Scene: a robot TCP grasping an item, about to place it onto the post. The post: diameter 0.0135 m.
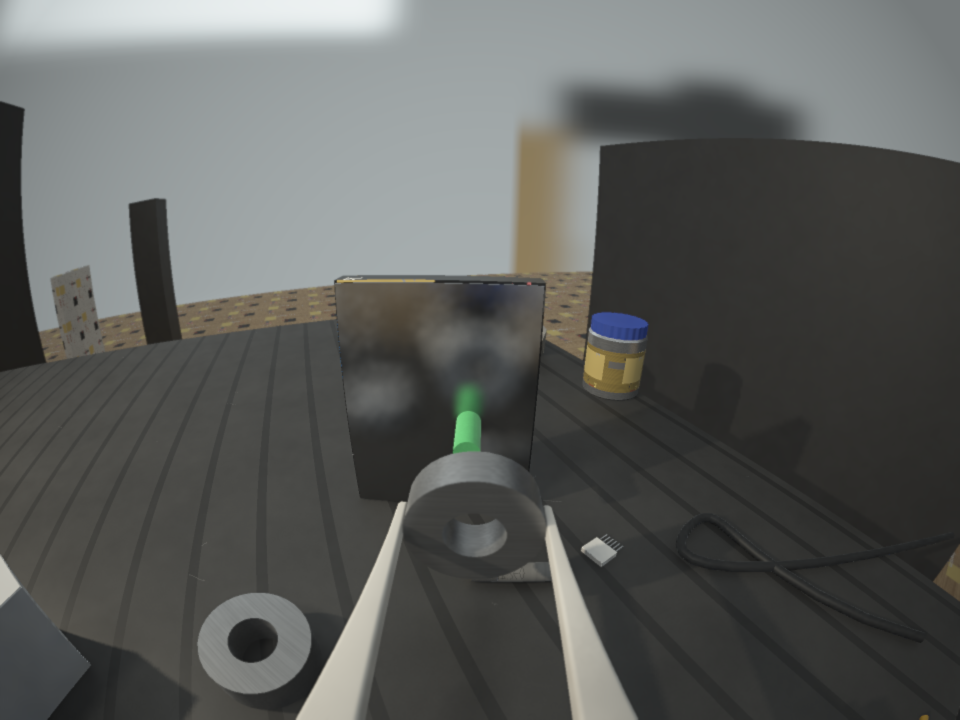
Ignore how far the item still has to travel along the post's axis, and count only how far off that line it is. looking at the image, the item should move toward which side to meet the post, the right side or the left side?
the left side

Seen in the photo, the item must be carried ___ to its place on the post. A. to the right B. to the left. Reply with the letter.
B

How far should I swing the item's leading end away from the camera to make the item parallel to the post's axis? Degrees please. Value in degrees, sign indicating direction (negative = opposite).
0.1

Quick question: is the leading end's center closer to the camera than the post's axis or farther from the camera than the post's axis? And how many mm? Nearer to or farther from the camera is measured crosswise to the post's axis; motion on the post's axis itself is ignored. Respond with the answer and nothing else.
0 mm

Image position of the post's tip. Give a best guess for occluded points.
(466, 453)

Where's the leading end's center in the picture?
(475, 504)

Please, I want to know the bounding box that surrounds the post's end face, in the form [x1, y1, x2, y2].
[453, 442, 480, 464]

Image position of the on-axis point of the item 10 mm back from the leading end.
(474, 521)

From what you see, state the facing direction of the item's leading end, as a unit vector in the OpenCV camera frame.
[0.00, -0.36, 0.93]

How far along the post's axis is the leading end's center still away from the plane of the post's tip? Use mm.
38 mm

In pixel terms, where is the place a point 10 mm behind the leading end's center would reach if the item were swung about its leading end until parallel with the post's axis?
(474, 521)

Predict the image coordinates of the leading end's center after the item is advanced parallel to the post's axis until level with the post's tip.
(476, 453)
